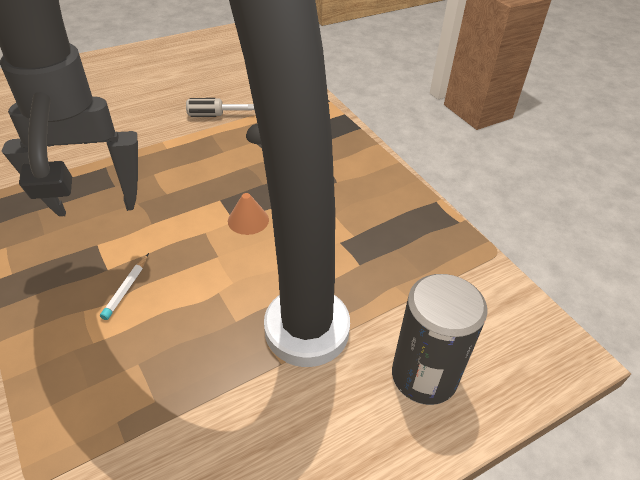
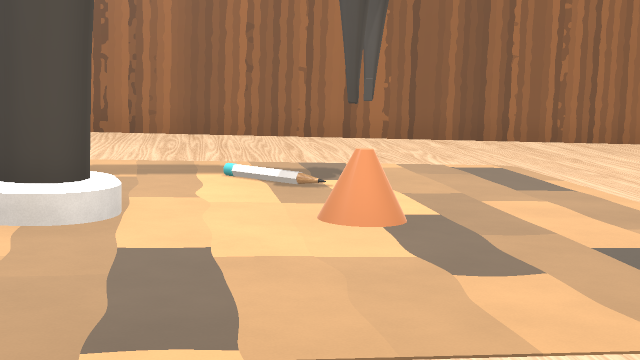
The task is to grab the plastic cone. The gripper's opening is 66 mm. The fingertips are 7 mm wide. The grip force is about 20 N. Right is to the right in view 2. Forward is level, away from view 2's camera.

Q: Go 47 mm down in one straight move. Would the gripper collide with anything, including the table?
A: No
